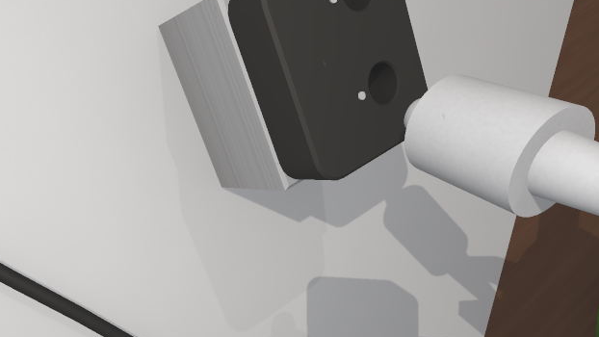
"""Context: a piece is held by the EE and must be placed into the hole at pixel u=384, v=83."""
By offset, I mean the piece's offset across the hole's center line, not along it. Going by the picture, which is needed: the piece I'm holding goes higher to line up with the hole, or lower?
higher
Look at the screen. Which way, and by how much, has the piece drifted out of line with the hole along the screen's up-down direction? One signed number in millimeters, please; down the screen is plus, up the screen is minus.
+8.3 mm
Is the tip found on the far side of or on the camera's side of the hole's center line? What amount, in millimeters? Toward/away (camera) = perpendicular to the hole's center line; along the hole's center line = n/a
2.4 mm to the camera's side
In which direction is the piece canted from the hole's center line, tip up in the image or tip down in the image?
up
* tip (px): [417, 115]
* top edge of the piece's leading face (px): [421, 98]
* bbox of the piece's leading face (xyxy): [404, 98, 430, 131]
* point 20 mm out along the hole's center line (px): [458, 69]
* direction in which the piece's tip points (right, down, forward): [-0.42, -0.44, 0.79]
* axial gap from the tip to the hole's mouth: 11.0 mm
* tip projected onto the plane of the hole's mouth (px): [379, 118]
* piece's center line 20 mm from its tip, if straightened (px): [504, 105]
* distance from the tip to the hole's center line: 8.7 mm
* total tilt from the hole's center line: 21°
